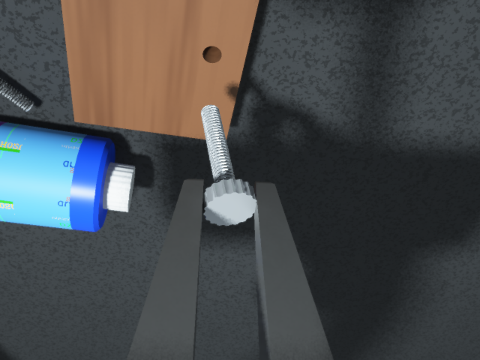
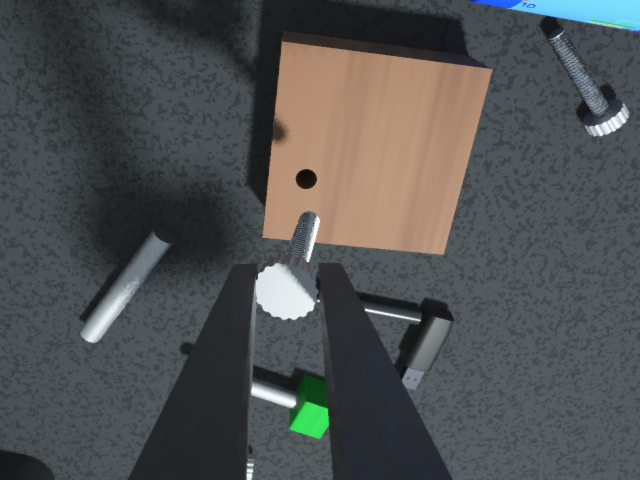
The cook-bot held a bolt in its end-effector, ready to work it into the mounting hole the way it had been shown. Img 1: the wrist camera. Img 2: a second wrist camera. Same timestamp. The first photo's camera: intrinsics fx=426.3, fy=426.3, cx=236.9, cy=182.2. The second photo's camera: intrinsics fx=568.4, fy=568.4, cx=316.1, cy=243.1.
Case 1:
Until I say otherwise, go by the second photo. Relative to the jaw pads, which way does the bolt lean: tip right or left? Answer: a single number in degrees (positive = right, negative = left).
+10

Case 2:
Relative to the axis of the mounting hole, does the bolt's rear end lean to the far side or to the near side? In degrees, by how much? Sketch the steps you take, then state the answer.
Tip at (309, 220)
30 mm back along its center line: (292, 270)
If it were straight, that would be at (314, 274)
The difference has a component of 4.5 px to the near side
At about 3.7 px/mm, that's 4.5 / 3.7 = 1.2 mm
Its rear end leans asin(1.2 / 30) = 2° that way, so its tip points to the far side
So: Near side, 2°

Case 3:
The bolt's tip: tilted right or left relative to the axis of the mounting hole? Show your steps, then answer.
Tip at (309, 220)
30 mm back along its center line: (292, 270)
If it were straight, that would be at (314, 274)
The difference has a component of 21.3 px left
At about 4.28 px/mm, that's 21.3 / 4.28 = 5.0 mm
Its rear end leans asin(5.0 / 30) = 10° that way, so its tip points right
So: Right

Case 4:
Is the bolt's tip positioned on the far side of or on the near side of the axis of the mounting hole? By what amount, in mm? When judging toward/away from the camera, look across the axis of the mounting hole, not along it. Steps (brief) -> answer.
The second photo: tip at (309, 220), mounting hole at (306, 179)
The first photo: tip at (209, 111), mounting hole at (212, 54)
Let g be the gap along the axis, d the offset away from the second photo's camera, and s the offset to the right in the second photo
s ≈ -0.2 mm
In the second photo it looks 11.5 mm out along the axis: 0.36 g + 0.93 d = 11.5
In the first photo it looks 17.4 mm out along the axis: 0.52 g - 0.85 d + 0.09 s = 17.4
Solving: g = 32.9 mm, d = -0.4 mm
So: Near side, 0.4 mm

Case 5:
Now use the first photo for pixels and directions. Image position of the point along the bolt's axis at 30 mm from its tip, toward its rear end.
(224, 181)

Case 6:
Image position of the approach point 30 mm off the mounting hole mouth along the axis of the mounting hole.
(209, 104)

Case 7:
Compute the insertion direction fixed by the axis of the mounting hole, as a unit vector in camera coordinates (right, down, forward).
[-0.01, -0.74, 0.67]

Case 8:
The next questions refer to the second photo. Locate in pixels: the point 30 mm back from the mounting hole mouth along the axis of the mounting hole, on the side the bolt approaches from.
(309, 216)

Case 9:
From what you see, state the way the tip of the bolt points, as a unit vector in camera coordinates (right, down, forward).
[0.12, -0.43, 0.89]

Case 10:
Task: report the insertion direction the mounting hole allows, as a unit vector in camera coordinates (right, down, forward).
[-0.05, -0.46, 0.89]

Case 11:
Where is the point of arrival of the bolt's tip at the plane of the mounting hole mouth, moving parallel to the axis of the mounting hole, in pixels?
(305, 178)

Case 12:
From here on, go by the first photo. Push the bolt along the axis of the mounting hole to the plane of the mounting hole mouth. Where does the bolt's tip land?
(212, 55)
